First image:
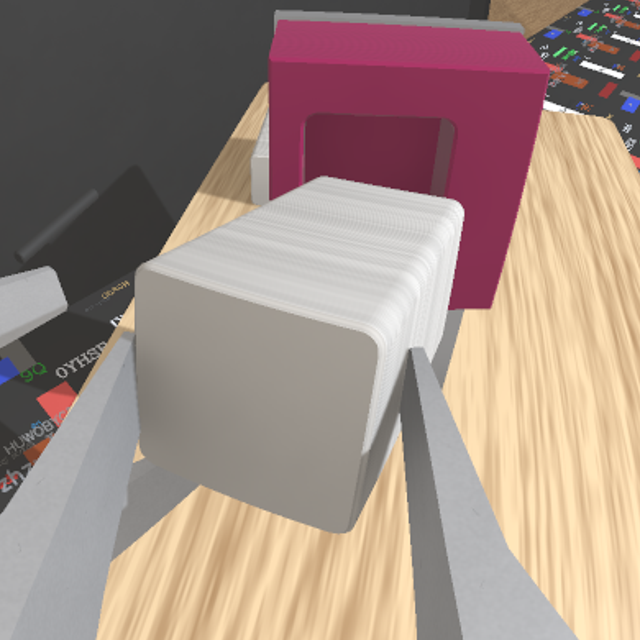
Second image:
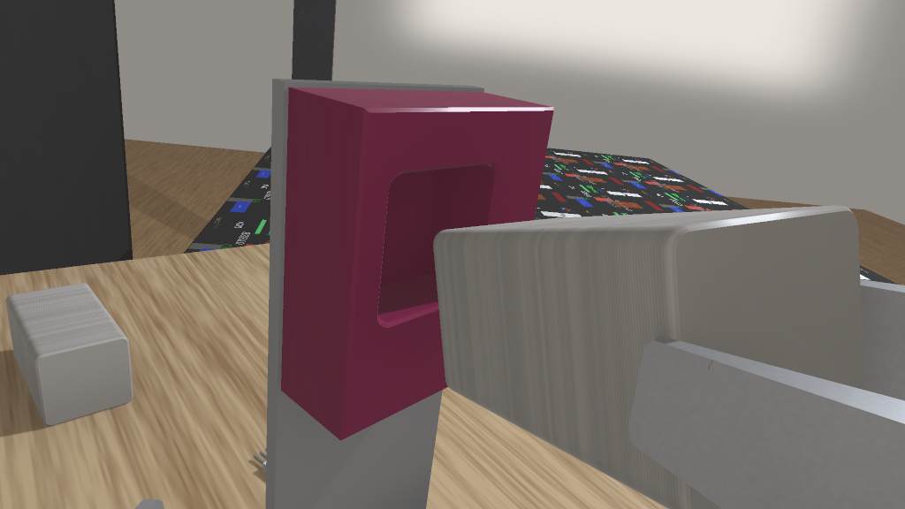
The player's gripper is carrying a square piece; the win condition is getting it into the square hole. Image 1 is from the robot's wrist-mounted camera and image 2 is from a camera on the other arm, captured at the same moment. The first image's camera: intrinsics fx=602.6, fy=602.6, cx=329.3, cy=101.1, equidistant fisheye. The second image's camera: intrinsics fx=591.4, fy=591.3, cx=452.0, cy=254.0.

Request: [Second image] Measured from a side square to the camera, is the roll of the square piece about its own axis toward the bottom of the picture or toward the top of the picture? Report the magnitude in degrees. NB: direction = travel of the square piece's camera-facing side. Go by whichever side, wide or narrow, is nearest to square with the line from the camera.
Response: 18 degrees down

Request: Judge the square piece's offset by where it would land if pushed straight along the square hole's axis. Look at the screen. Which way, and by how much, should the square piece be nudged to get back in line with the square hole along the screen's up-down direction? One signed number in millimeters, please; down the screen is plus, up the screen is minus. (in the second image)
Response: -7.2 mm

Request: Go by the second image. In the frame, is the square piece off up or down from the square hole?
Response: down

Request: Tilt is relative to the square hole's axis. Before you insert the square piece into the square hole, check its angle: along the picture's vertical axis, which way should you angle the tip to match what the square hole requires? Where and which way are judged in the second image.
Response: Up

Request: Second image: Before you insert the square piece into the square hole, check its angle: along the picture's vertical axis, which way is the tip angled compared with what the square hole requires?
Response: Down

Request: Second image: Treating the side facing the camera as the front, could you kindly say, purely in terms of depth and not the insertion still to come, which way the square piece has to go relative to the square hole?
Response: Toward the front

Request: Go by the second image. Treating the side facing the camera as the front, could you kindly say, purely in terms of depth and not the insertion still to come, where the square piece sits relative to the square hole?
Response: Behind it

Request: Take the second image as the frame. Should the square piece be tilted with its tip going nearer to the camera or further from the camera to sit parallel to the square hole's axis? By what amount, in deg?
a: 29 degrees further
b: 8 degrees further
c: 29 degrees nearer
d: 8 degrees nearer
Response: c

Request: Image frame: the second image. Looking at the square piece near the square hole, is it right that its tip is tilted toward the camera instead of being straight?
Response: No
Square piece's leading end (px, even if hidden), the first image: [378, 261]
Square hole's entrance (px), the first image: [375, 182]
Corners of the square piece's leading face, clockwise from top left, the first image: [316, 177], [462, 203], [438, 341], [302, 309]
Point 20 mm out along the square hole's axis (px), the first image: [379, 223]
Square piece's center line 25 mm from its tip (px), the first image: [348, 294]
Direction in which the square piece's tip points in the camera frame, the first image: [0.34, -0.07, 0.94]
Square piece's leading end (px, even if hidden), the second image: [508, 301]
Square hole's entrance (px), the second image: [441, 242]
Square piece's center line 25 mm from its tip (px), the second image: [564, 312]
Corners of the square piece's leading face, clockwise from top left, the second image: [433, 234], [563, 220], [574, 360], [448, 389]
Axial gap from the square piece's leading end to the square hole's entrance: 26.5 mm
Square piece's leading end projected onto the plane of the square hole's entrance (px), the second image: [438, 267]
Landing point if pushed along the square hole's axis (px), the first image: [372, 203]
